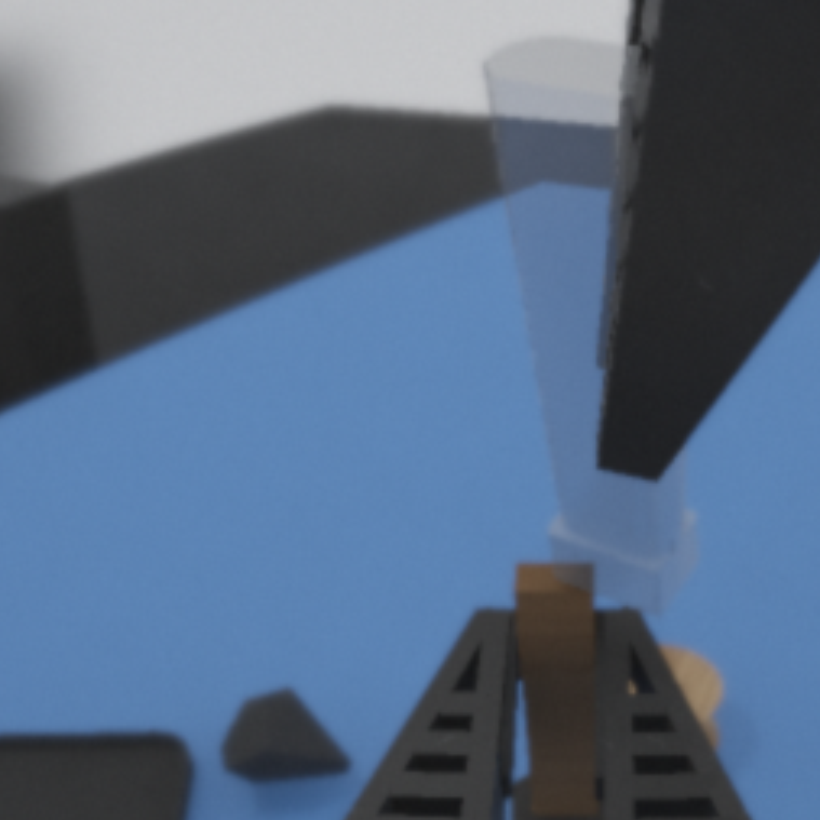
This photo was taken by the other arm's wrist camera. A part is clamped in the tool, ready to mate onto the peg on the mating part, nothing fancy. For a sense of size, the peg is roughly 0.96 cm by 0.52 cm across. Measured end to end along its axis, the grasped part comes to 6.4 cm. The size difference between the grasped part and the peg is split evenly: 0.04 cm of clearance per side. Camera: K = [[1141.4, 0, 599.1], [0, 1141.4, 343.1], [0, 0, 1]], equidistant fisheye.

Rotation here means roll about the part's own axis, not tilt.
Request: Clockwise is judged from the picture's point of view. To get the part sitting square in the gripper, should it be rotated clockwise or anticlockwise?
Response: Anticlockwise
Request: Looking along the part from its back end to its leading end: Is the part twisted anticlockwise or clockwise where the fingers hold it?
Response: Clockwise
